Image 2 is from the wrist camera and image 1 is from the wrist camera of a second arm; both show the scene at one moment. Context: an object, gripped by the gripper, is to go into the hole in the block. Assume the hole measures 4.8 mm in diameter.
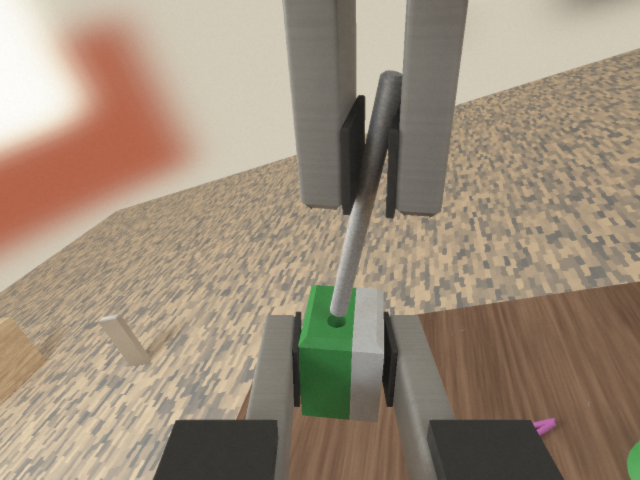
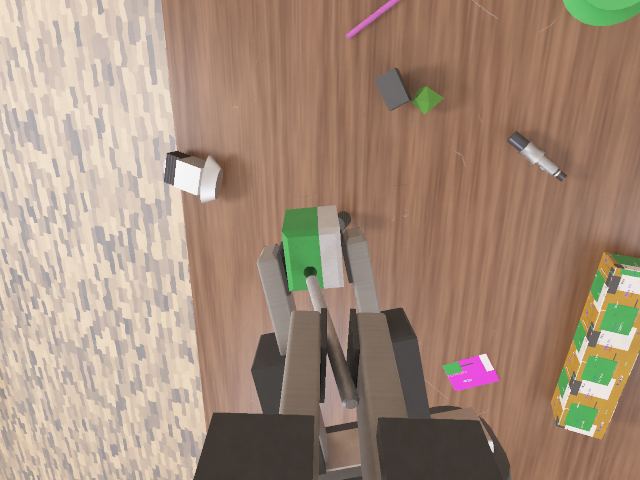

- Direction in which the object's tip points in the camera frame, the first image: [-0.13, 0.78, 0.61]
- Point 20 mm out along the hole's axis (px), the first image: (337, 253)
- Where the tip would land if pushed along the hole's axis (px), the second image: (311, 274)
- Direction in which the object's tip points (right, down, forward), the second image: [-0.18, -0.43, 0.89]
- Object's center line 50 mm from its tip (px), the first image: (385, 109)
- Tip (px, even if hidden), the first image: (338, 311)
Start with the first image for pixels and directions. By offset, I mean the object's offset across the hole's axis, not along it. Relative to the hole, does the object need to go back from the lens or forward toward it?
Back from the lens, 1 mm.
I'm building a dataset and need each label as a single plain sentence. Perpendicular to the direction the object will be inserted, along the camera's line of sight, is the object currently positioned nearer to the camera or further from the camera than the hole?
It is positioned nearer to the camera.
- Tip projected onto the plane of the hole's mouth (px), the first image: (337, 323)
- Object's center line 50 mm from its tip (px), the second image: (345, 385)
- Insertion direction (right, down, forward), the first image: [0.01, 0.85, 0.53]
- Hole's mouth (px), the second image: (310, 272)
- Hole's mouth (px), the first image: (336, 320)
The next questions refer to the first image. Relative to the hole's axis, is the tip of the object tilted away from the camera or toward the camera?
Away
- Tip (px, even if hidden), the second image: (311, 279)
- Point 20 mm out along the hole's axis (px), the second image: (310, 300)
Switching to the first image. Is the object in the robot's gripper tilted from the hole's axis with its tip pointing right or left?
Left
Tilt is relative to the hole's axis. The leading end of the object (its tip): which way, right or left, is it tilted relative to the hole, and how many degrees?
Left, 9°
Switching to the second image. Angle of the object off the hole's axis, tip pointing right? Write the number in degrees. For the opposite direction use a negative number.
-10
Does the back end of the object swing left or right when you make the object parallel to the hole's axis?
Left
